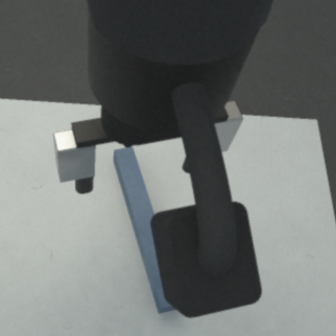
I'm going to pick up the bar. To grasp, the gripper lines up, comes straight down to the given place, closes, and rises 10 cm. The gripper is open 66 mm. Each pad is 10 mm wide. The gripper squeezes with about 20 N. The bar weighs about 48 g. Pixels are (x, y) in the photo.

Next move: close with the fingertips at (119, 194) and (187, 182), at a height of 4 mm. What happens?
It's held firmly, and lifts cleanly.
